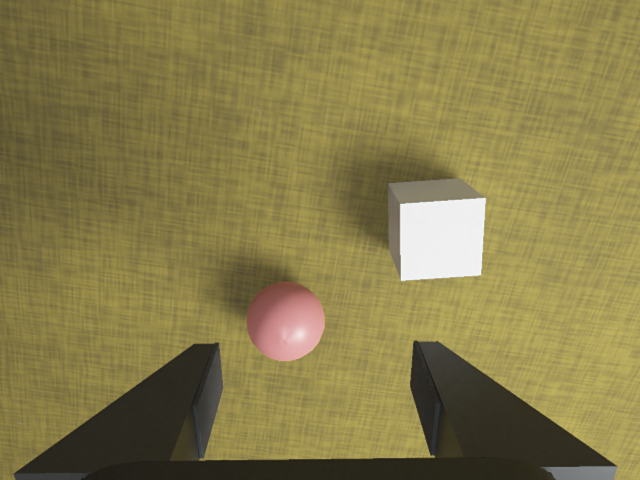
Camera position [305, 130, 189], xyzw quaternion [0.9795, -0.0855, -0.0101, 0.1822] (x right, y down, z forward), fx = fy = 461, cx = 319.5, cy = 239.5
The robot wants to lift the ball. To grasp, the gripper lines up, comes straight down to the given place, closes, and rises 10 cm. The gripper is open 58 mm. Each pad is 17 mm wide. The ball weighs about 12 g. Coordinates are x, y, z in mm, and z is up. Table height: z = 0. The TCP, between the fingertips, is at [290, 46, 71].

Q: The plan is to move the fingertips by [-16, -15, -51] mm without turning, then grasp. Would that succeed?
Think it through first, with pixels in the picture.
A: Open fingertips: [216, 326] and [353, 325]
Their height above the table: 20 mm
Way in: clear.
The fingers overlap it by 14 mm from their tips.
Width at the pads: 31 mm
Once gripped, the pads press on it about 10° from head-on.
Weight: about 12 g
Center of mass: [285, 320], 1 mm horizontally from the middle of where it's gripped
The pads can hold that.
Answer: Yes

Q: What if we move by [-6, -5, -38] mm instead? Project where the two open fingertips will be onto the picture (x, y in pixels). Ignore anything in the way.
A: [227, 317] and [377, 316]

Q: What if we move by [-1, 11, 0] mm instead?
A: [208, 335] and [403, 334]

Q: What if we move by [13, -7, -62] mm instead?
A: [282, 286] and [415, 285]

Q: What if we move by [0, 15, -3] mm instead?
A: [210, 317] and [404, 315]

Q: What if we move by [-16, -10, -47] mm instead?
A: [210, 320] and [352, 318]

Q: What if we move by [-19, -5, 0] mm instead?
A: [165, 389] and [351, 387]
